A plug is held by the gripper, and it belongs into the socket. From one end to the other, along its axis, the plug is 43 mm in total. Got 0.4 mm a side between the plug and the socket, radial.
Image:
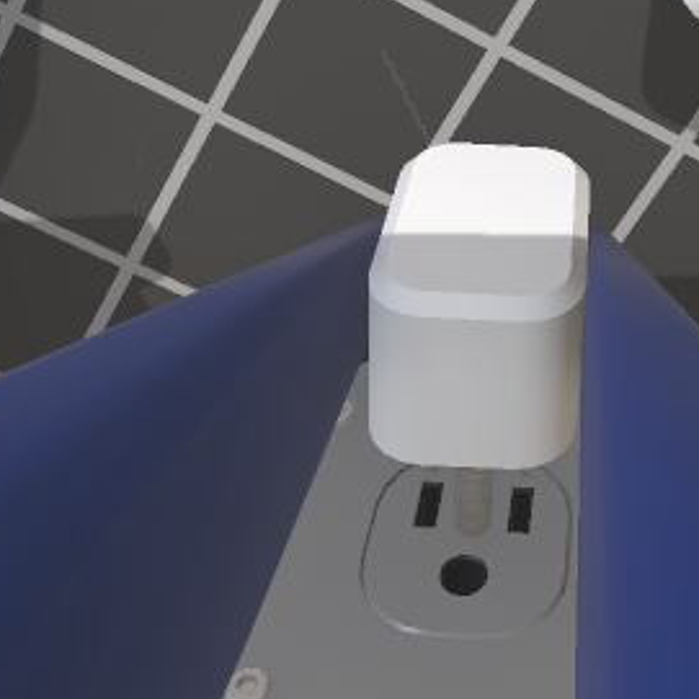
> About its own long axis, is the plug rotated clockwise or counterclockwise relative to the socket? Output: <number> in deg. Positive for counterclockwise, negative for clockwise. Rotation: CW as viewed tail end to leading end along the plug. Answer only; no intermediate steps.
1
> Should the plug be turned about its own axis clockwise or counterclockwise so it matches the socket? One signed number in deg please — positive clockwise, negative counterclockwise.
1
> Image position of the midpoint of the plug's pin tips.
(477,488)
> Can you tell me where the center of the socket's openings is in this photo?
(469,537)
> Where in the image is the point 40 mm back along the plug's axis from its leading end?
(486,231)
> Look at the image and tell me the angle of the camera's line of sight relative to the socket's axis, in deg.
42 degrees
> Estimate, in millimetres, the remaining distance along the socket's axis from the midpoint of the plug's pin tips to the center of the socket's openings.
8 mm
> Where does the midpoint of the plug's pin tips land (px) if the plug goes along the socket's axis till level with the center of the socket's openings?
(476,536)
